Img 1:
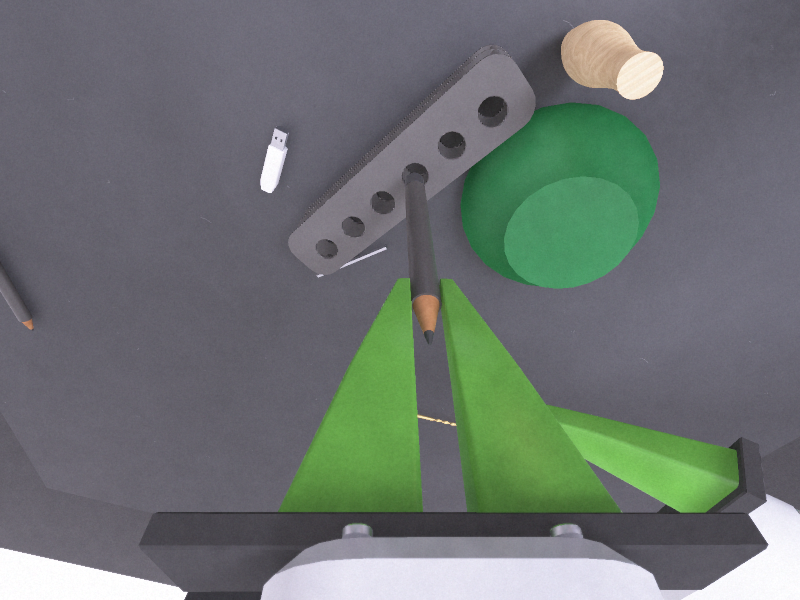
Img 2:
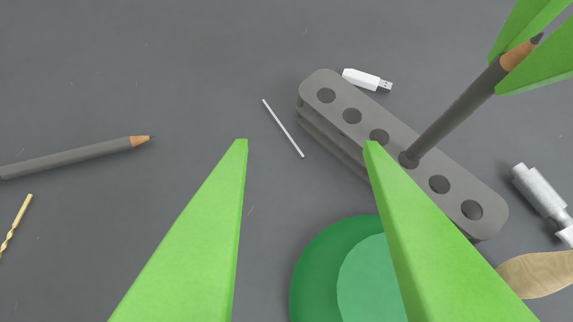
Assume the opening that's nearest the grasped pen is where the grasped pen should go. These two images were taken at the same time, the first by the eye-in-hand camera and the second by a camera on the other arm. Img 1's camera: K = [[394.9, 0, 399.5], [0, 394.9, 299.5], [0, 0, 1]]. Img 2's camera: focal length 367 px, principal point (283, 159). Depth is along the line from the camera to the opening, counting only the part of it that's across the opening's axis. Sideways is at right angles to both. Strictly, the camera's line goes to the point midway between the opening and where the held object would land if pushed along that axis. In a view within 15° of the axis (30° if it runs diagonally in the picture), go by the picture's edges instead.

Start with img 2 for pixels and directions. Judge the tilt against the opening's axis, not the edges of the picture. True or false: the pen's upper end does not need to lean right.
true
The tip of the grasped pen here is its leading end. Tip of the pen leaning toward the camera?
No
